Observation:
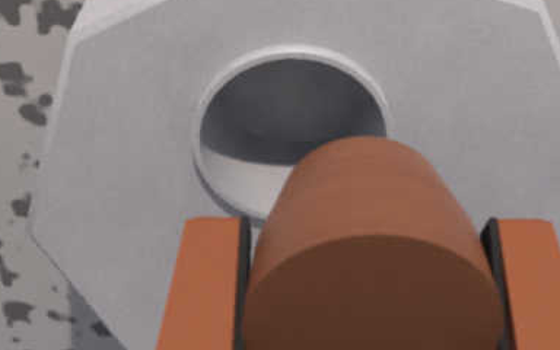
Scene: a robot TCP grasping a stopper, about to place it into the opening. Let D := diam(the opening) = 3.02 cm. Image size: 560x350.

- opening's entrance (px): (293, 142)
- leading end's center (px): (362, 201)
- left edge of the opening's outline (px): (200, 148)
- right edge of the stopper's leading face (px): (443, 198)
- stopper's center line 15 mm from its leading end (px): (368, 277)
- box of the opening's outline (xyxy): [199, 58, 386, 217]
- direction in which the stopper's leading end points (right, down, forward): [0.00, -0.56, 0.83]
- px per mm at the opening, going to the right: 6.2
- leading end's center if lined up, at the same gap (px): (294, 212)
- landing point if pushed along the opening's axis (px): (354, 132)
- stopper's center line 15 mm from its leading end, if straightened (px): (371, 271)
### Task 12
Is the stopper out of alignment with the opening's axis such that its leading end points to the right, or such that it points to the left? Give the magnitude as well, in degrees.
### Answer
1.6° right
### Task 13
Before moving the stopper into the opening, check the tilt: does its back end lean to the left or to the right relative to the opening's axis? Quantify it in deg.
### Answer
1.6° left
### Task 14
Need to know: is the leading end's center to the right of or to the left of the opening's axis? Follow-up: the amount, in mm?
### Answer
9.8 mm right
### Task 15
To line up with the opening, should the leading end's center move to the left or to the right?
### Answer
left
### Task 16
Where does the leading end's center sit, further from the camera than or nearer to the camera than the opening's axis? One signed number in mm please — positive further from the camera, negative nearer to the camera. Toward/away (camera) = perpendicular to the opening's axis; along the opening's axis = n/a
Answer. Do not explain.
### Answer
-1.1
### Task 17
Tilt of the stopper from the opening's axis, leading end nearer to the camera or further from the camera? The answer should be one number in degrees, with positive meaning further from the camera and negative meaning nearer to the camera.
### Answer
-4.0
